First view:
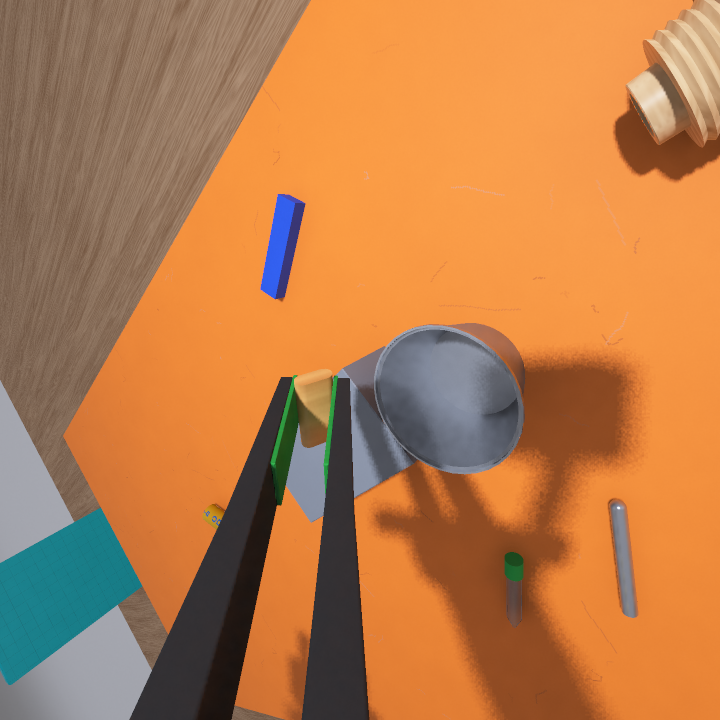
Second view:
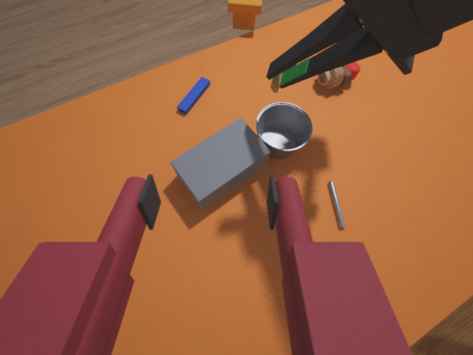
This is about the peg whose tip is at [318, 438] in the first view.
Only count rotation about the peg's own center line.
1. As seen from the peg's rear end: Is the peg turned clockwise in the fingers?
No
